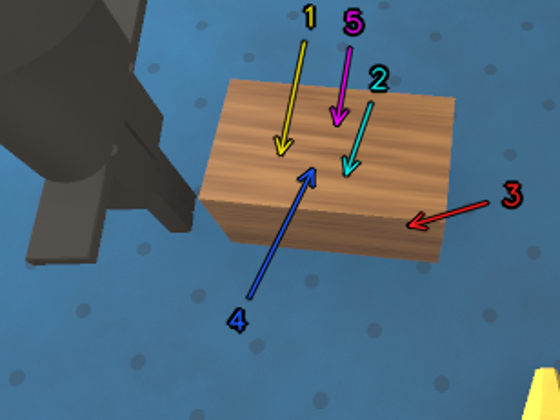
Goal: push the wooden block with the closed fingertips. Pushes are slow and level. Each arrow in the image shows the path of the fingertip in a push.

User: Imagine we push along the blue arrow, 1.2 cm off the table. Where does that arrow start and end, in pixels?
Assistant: From (249, 297) to (312, 169)

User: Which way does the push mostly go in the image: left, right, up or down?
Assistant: up

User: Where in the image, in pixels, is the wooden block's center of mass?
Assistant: (337, 173)

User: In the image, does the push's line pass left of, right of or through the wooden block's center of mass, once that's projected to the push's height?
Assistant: Left of it

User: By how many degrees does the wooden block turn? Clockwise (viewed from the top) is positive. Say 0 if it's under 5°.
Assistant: 34
